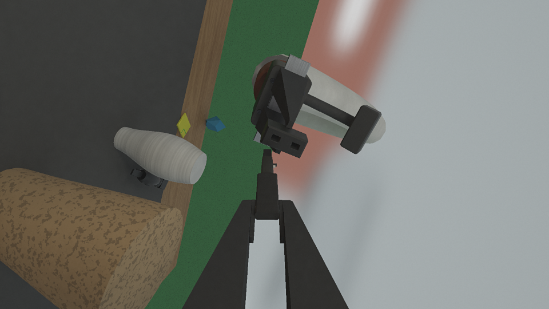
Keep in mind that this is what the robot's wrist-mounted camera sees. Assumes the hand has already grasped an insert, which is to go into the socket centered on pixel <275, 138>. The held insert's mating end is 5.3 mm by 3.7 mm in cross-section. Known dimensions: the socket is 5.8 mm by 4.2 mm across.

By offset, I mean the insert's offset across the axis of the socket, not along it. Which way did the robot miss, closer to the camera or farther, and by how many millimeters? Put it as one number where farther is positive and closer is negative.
+8.4 mm

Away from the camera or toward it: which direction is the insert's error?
Away from the camera.

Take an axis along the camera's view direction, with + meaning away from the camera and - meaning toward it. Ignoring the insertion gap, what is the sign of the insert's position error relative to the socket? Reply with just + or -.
+

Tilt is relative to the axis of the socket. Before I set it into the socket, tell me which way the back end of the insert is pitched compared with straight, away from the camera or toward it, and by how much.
Away from the camera by 3°

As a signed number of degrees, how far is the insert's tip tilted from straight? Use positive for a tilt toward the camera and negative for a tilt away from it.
+3°

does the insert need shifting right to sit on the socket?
yes
